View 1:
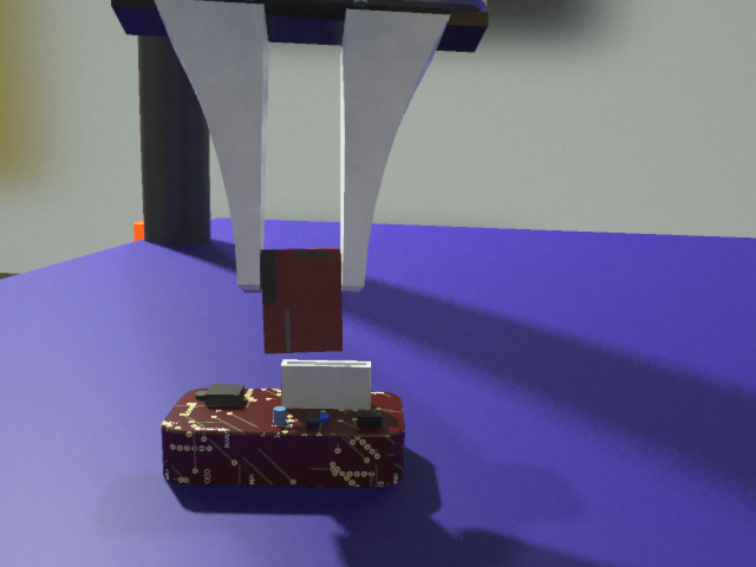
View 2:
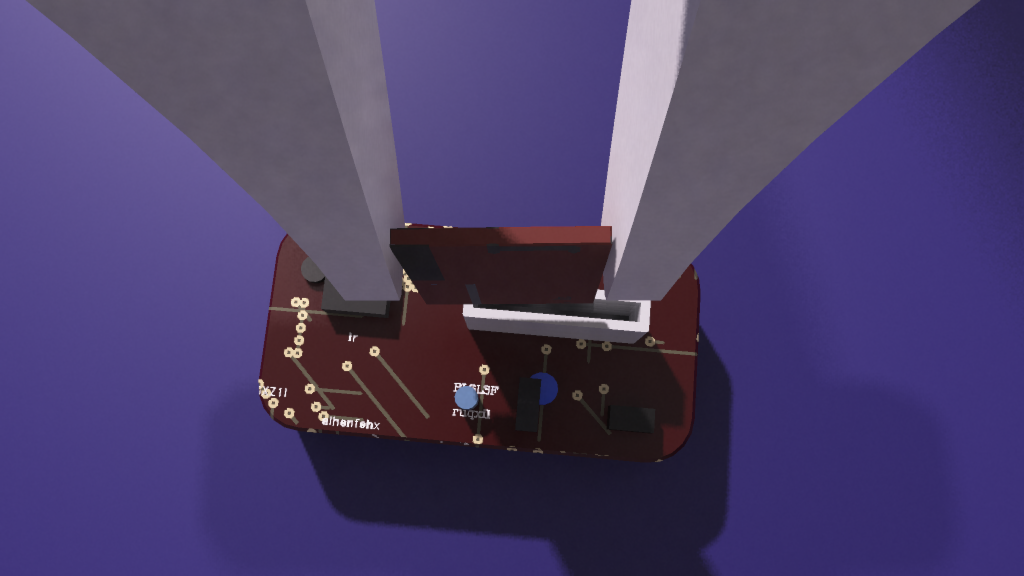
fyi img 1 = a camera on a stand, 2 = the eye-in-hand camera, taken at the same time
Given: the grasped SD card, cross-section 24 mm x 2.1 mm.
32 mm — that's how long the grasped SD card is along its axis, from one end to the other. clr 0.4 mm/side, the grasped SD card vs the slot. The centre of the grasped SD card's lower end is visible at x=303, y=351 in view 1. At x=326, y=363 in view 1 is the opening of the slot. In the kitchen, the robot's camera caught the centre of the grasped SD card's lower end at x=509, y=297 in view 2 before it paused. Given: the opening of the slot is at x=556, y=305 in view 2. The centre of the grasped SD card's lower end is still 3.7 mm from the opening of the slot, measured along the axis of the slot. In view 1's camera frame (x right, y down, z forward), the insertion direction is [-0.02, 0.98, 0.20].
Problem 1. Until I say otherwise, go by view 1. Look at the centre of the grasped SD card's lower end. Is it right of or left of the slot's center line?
left
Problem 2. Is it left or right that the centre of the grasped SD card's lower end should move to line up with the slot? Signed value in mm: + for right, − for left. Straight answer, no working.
7
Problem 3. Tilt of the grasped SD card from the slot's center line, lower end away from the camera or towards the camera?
towards
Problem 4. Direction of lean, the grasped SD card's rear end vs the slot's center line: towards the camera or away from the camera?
away
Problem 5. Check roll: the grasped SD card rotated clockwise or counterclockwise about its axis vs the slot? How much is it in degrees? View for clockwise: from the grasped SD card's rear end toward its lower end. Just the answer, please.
counterclockwise, 5°
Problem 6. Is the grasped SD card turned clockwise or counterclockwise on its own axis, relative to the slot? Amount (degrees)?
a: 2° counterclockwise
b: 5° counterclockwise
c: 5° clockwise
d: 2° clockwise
b
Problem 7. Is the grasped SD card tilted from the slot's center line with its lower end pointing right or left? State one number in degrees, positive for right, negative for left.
2
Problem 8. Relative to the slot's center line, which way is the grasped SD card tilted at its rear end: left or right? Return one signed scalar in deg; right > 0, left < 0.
-2
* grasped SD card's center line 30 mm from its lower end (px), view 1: x=301, y=255
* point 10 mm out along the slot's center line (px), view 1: x=326, y=332
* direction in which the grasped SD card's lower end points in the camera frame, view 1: [0.01, 0.99, 0.17]
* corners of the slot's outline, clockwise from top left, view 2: x=474, y=288, x=640, y=302, x=639, y=322, x=472, y=307
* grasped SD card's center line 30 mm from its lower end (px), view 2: x=500, y=240
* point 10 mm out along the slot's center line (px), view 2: x=560, y=292
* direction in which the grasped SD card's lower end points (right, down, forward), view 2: [0.04, 0.21, 0.98]
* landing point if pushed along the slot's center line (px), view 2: x=509, y=301
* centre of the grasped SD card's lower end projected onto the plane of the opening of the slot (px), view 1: x=303, y=363
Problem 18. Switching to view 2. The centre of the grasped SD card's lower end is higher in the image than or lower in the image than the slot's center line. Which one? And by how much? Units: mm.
higher, 1 mm
